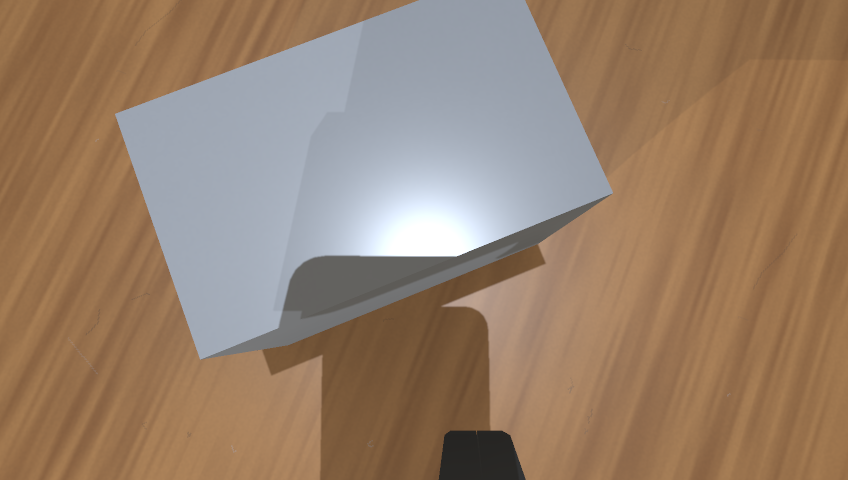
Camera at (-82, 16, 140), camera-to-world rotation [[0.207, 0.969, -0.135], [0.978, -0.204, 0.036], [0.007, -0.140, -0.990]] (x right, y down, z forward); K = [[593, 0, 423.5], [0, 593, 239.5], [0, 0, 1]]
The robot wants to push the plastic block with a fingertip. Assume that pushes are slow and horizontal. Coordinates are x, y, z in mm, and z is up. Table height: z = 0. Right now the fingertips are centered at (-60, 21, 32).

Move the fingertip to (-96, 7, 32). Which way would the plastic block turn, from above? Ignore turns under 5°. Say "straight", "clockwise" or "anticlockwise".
clockwise

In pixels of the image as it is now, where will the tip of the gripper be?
(355, 257)

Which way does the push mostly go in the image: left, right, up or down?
up

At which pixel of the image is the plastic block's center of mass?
(376, 194)

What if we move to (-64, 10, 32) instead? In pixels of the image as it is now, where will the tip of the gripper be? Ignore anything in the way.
(409, 426)

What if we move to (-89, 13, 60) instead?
(387, 272)

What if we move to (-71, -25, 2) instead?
(250, 408)
